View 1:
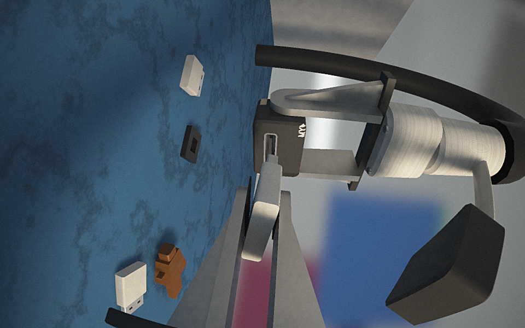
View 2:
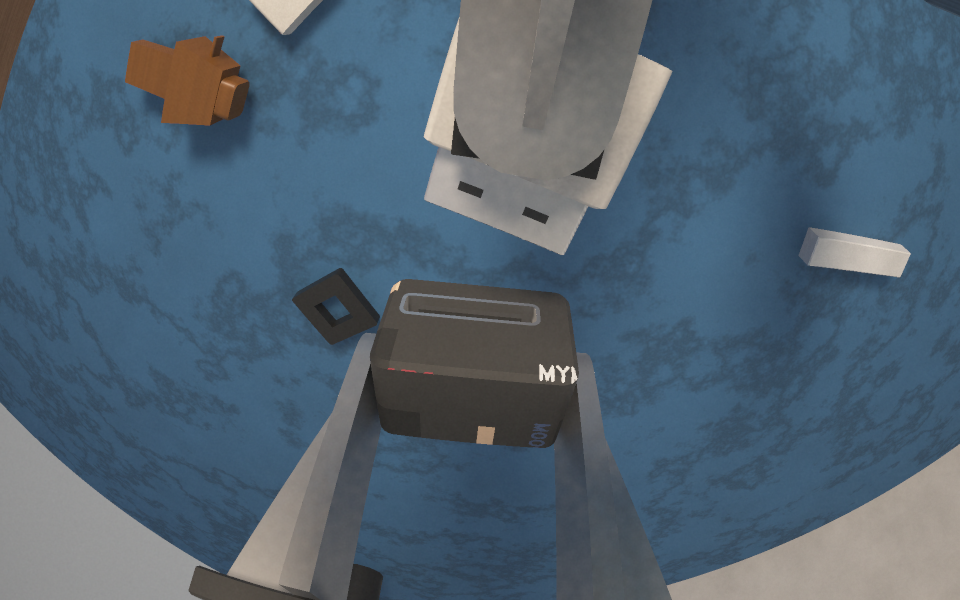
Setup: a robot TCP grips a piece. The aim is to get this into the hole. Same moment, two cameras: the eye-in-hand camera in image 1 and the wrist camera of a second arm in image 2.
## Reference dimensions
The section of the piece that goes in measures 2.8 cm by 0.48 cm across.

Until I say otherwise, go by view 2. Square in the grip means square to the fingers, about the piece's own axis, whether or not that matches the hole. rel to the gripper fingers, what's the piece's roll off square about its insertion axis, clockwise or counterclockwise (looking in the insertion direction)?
clockwise
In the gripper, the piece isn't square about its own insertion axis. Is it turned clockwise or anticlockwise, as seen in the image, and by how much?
clockwise, 7°
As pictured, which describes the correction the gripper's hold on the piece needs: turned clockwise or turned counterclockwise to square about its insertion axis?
It needs to be turned counterclockwise.
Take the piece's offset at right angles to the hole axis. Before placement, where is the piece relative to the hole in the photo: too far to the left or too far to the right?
It's too far to the right.
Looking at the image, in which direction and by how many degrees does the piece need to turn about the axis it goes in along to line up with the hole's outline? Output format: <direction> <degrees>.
counterclockwise 10
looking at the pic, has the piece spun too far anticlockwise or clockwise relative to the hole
clockwise
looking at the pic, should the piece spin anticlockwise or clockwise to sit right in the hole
anticlockwise
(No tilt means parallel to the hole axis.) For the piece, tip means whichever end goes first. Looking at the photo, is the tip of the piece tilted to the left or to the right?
To the left.
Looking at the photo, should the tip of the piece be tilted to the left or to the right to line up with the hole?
To the right.
